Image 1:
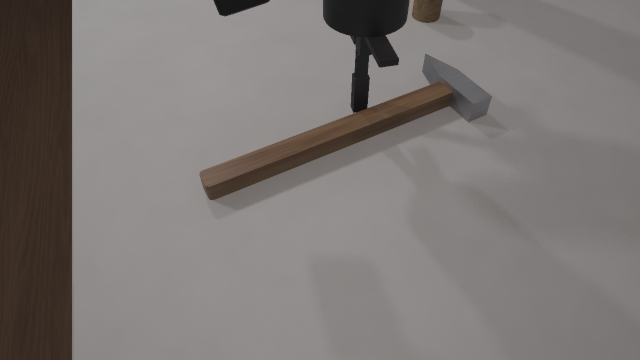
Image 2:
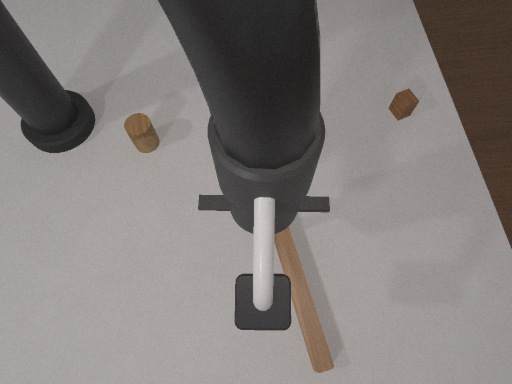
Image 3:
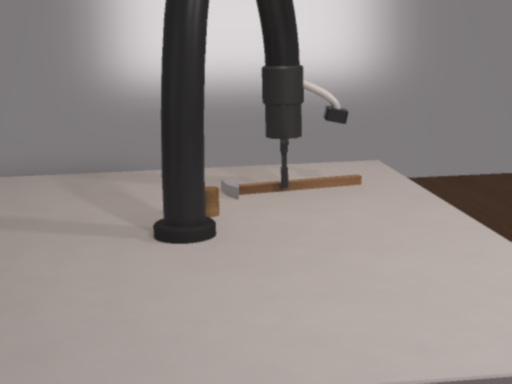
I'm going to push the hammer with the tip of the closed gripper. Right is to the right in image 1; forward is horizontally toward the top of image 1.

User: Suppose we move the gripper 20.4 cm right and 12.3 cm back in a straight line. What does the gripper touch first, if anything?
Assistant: The hammer
